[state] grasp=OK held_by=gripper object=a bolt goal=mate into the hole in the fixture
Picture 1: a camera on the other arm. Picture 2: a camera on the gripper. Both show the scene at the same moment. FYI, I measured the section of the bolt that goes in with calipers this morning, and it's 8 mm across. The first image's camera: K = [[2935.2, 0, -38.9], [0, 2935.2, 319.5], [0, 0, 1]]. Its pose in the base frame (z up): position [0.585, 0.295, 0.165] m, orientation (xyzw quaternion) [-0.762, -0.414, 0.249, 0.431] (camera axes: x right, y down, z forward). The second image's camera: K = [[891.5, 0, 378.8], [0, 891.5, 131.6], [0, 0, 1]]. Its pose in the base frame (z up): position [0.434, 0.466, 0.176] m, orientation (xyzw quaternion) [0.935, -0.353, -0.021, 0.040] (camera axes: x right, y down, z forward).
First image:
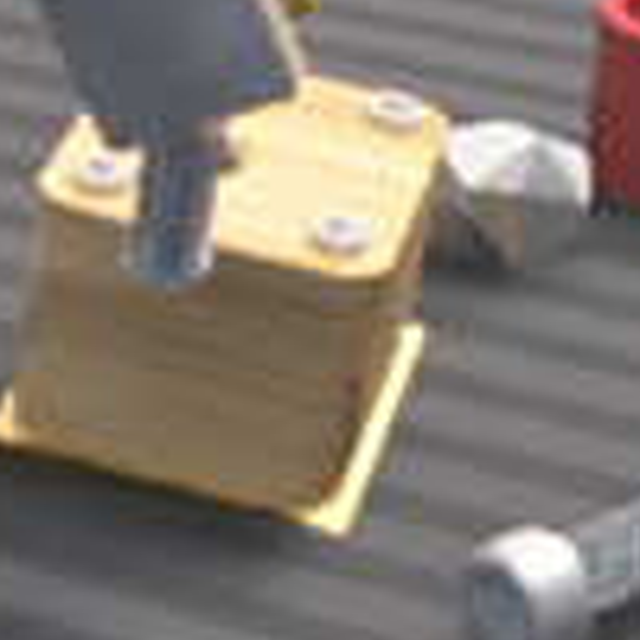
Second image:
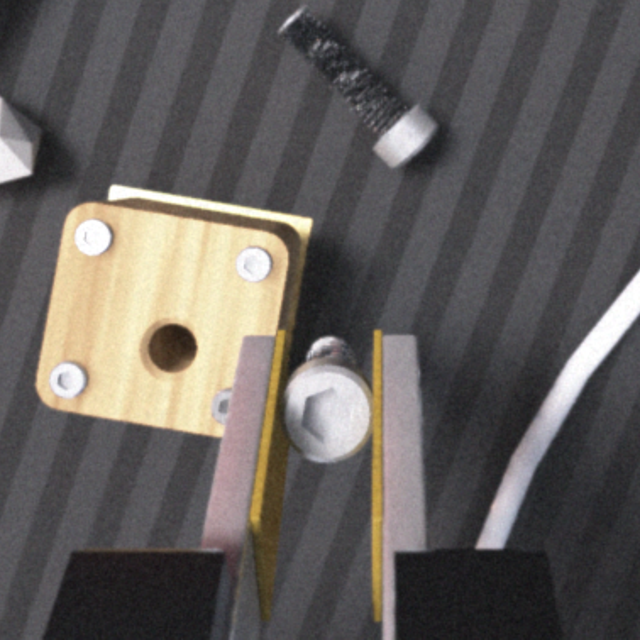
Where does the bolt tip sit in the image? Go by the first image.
[162, 268]

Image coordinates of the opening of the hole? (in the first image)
[201, 151]

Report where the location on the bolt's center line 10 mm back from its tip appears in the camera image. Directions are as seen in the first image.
[178, 177]

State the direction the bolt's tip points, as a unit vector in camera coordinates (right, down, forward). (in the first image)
[-0.11, 0.82, 0.57]

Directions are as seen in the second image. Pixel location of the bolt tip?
[330, 359]

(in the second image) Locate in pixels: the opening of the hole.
[171, 349]

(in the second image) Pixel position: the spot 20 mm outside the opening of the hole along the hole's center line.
[140, 379]

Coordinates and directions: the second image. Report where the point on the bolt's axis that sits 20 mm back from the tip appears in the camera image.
[328, 388]

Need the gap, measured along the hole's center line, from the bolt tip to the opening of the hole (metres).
0.0018

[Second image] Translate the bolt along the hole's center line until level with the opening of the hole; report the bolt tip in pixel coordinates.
[331, 357]

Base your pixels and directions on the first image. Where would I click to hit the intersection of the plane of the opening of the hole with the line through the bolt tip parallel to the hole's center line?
[160, 284]

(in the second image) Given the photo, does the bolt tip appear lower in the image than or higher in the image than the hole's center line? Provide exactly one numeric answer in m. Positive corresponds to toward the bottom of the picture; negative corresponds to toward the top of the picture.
0.0014

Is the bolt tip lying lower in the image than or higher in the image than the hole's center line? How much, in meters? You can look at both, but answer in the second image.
0.0014 m lower

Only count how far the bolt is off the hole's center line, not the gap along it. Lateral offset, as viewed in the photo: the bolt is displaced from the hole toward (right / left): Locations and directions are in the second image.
Right

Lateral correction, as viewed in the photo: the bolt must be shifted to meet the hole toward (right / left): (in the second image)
Left

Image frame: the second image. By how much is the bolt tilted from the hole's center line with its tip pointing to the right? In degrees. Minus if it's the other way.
-2

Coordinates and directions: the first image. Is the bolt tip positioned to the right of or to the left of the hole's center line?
Left

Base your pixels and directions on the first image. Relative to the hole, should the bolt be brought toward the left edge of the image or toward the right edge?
It should be brought toward the right edge.
